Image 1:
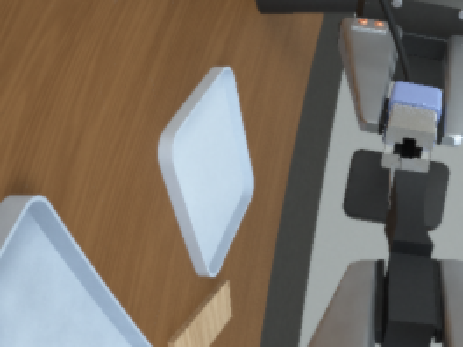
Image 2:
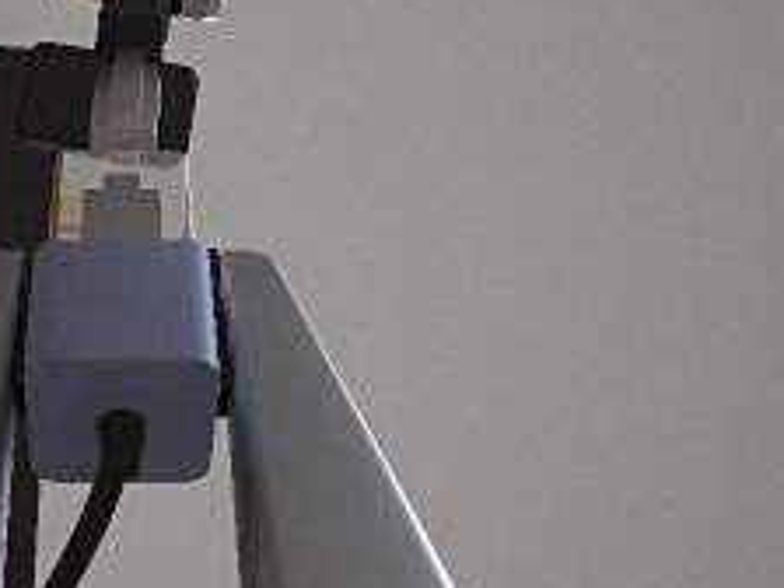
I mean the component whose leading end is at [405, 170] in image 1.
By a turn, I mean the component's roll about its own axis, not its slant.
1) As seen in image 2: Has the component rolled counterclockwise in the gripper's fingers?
Yes

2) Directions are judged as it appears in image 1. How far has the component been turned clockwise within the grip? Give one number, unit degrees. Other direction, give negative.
10

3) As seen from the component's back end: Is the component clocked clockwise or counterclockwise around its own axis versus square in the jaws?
Clockwise
